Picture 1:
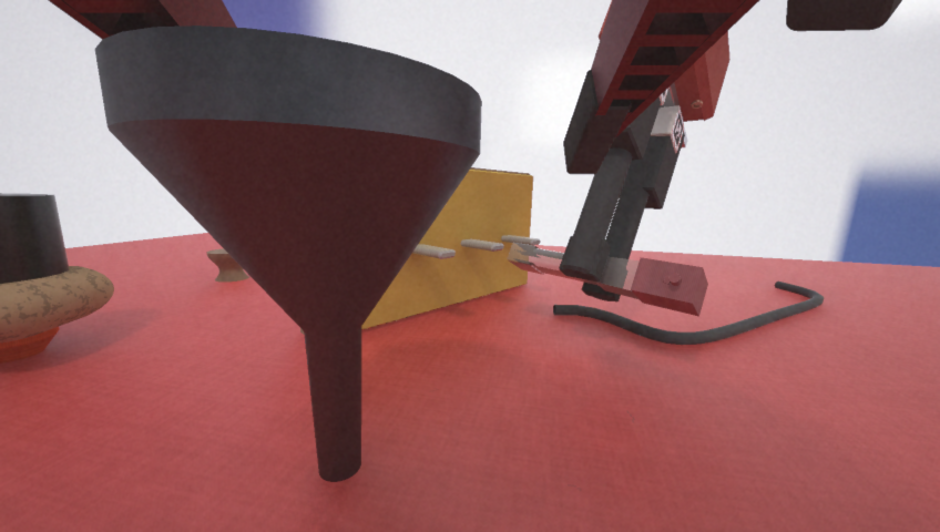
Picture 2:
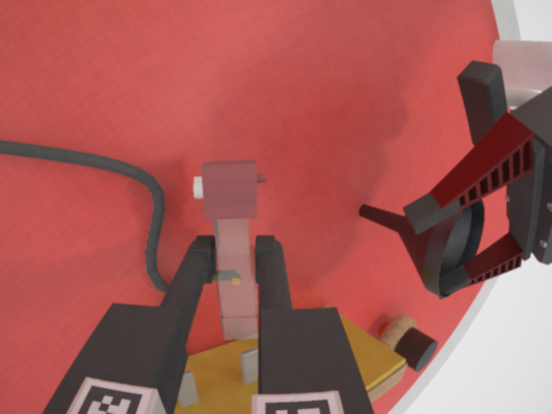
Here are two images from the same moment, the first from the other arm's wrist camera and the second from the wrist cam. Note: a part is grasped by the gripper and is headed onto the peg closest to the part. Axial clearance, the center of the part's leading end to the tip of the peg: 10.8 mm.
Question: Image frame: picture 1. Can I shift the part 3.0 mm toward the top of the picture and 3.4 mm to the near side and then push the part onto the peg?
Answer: Not yet. Twist the part 27 degrees counterclockwise, as seen from its tail end. Then make that move, and guide it straight on.

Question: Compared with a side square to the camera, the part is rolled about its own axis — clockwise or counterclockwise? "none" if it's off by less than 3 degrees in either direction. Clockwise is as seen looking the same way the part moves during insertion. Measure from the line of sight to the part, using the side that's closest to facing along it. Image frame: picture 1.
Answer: clockwise

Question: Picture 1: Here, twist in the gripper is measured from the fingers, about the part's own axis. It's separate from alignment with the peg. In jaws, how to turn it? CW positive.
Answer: +3°

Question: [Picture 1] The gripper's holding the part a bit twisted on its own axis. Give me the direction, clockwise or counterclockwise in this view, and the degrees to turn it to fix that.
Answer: Clockwise, 3°
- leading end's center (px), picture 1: (517, 256)
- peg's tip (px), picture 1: (498, 247)
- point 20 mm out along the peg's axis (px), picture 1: (529, 252)
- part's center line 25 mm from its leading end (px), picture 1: (559, 264)
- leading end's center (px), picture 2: (240, 333)
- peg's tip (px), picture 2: (249, 350)
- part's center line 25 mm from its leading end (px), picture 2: (237, 292)
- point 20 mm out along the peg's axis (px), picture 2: (248, 321)
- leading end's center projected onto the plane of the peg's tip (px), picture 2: (241, 348)
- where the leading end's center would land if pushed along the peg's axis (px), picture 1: (501, 253)

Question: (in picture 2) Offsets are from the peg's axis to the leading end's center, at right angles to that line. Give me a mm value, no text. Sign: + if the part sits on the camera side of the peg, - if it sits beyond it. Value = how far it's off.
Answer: -2.0

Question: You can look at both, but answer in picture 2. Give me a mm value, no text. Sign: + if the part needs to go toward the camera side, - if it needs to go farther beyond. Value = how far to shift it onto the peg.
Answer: 2.0
